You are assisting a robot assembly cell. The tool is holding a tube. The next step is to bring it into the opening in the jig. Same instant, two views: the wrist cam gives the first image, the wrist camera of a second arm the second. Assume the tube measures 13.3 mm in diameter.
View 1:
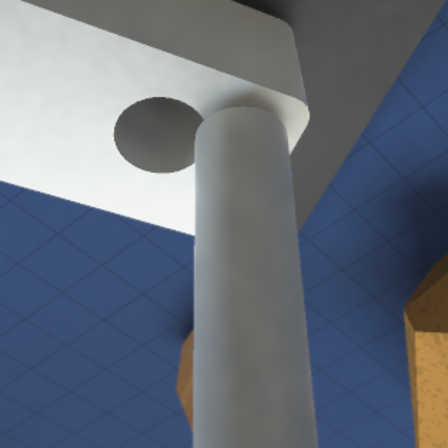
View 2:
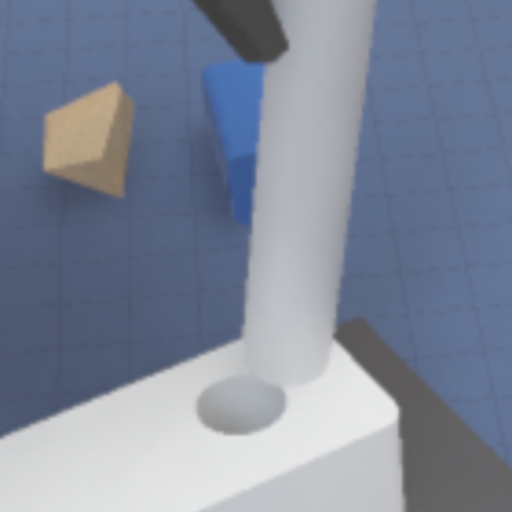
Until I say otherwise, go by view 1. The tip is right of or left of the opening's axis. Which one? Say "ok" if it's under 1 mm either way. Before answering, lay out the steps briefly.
Tip at [241, 139], opening at [161, 136]
Gap along the axis ≈ 1.5 mm
Pushed straight in, it lands at [241, 133]
Its miss has a component of 79.9 px right
Scale that way ≈ 6.93 px/mm
Offset = 79.9 / 6.93 = 11.5 mm
=> Right
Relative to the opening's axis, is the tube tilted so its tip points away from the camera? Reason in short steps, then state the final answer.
If it were straight, the tube would be seen about 36° from end-on
It's seen about 47° from end-on
Its rear end leans 47 - 36 = 11° away from the camera, so its tip points toward the camera
=> No
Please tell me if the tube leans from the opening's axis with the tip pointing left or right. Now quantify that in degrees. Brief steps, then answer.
Tip at [241, 139]
30 mm back along its center line: [249, 324]
If it were straight, that would be at [253, 293]
The difference has a component of 2.3 px left
At about 8.56 px/mm, that's 2.3 / 8.56 = 0.3 mm
Its rear end leans asin(0.3 / 30) = 1° that way, so its tip points right
=> 1° right
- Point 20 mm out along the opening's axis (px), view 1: [156, 230]
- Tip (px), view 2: [286, 353]
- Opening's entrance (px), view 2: [241, 404]
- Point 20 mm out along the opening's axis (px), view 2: [227, 300]
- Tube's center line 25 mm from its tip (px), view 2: [298, 236]
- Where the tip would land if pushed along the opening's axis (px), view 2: [287, 361]
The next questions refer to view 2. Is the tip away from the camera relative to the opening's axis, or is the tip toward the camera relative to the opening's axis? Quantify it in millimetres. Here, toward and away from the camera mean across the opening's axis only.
8.7 mm away
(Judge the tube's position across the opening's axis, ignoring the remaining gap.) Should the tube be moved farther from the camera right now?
No
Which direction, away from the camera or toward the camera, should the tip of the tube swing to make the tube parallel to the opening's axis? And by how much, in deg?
8° toward
